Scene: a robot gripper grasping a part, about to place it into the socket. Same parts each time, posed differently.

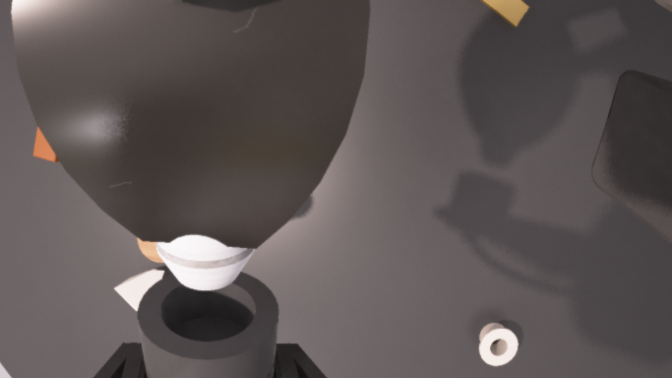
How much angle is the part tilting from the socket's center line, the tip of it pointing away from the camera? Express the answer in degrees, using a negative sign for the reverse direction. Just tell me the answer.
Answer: 0
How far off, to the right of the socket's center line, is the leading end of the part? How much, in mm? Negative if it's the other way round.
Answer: 0.0
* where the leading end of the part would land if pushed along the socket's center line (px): (207, 308)
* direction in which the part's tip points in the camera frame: [-0.02, 0.83, 0.55]

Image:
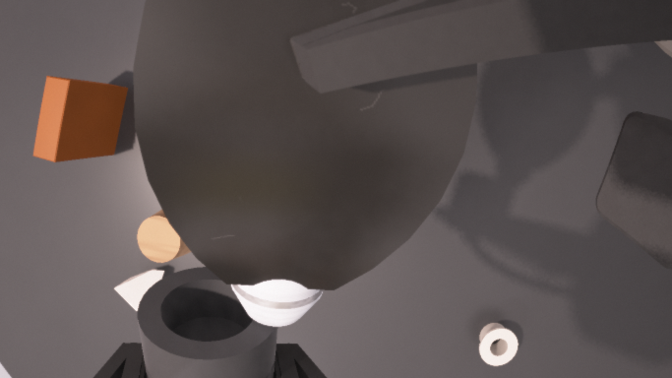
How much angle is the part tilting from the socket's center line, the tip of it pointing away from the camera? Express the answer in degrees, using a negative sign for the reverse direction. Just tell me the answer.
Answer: 0
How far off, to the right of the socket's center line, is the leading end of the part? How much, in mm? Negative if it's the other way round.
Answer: +12.5
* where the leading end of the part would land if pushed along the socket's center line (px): (274, 307)
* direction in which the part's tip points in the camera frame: [-0.05, 0.83, 0.55]

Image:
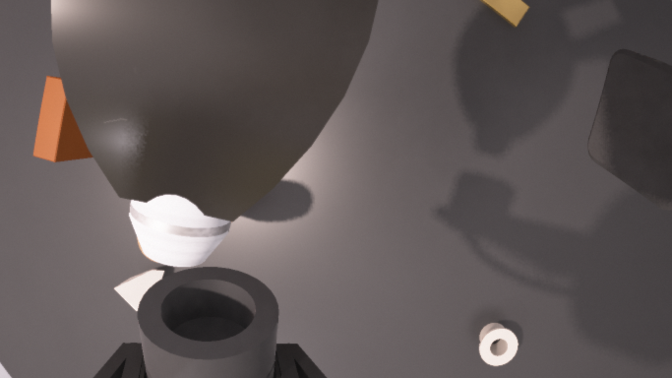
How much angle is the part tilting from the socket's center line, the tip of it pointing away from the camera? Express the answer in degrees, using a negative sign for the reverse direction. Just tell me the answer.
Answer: -10
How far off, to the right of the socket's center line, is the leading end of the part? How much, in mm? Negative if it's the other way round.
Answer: -5.5
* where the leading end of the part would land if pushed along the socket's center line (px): (178, 309)
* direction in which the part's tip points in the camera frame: [-0.21, 0.90, 0.38]

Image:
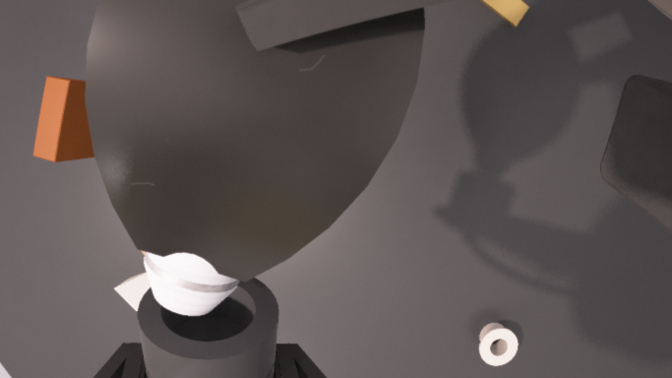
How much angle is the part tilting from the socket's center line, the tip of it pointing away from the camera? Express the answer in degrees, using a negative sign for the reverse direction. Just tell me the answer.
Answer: -8
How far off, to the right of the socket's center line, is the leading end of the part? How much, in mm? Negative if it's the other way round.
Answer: -4.4
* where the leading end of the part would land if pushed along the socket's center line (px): (184, 315)
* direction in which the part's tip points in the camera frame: [-0.29, 0.88, 0.38]

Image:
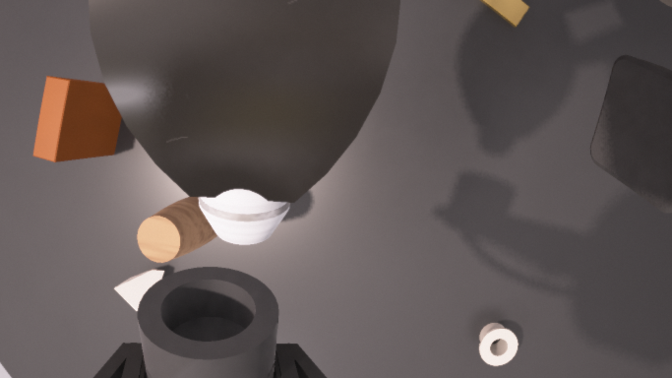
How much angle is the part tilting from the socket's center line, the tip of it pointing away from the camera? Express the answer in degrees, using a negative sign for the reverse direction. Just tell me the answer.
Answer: 0
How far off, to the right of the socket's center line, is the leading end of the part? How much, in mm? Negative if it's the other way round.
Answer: +6.8
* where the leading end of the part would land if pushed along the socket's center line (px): (242, 275)
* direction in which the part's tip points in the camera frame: [-0.02, 0.83, 0.55]

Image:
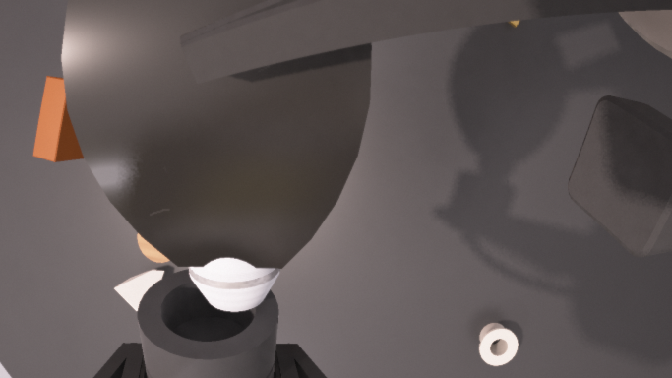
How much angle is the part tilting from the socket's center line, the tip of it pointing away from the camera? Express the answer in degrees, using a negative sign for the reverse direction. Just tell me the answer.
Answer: -6
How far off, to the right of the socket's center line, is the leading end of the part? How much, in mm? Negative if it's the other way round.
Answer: +5.4
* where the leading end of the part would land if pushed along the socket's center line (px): (236, 298)
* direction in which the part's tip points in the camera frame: [0.03, 0.89, 0.46]

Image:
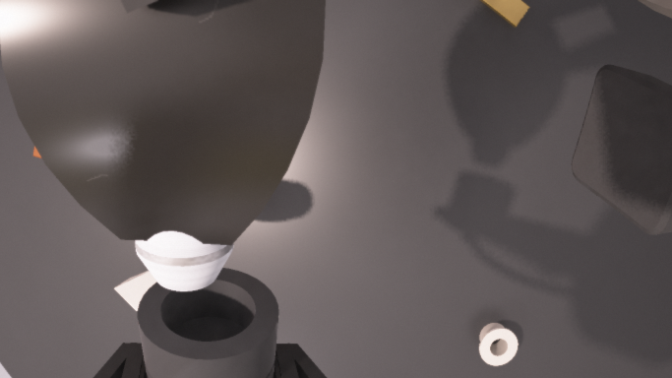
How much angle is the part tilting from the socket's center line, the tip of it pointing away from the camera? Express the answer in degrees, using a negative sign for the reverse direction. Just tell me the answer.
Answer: -5
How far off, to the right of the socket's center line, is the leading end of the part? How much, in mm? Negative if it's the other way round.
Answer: -3.7
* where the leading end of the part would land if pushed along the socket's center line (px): (188, 307)
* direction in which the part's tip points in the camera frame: [-0.01, 0.88, 0.47]

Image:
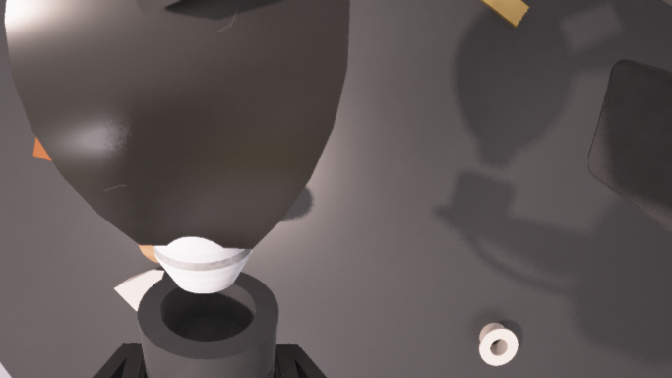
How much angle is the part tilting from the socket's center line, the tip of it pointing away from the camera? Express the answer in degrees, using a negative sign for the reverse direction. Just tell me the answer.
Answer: -2
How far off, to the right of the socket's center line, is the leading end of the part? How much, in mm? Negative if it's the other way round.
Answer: -0.2
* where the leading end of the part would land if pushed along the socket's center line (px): (206, 308)
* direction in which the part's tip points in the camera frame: [0.01, 0.85, 0.52]
